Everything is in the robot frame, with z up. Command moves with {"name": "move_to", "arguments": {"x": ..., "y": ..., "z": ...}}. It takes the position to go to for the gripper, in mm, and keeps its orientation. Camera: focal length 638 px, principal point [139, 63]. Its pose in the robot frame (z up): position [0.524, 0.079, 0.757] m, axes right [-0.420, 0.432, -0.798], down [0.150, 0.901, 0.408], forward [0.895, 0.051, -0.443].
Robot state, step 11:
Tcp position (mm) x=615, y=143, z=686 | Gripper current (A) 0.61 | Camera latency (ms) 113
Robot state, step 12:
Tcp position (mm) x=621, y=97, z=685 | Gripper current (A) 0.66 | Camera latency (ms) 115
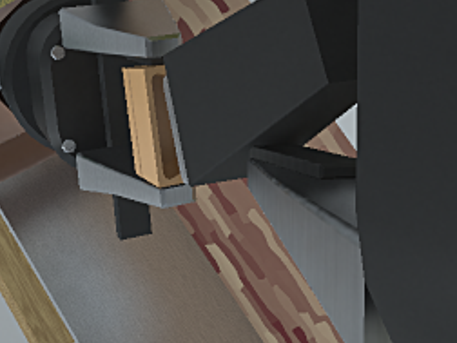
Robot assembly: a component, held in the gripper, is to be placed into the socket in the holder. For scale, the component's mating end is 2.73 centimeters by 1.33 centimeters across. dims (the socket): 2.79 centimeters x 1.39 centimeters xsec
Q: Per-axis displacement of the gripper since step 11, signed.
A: x=6, y=-46, z=-1

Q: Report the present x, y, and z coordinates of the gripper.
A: x=621, y=97, z=685

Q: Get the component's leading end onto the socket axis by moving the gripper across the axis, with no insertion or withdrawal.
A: {"name": "move_to", "arguments": {"x": 621, "y": 97, "z": 685}}

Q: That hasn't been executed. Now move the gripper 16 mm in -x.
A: {"name": "move_to", "arguments": {"x": 605, "y": 97, "z": 685}}
